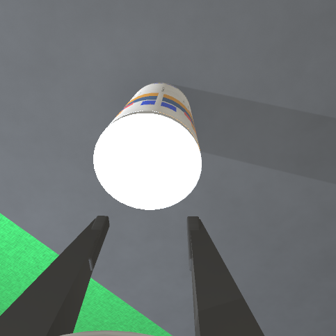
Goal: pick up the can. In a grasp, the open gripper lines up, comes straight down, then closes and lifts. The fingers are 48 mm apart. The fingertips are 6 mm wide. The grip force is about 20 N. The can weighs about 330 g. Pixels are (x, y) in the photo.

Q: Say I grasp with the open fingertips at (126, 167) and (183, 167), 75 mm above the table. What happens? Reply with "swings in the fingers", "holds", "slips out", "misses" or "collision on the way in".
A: collision on the way in
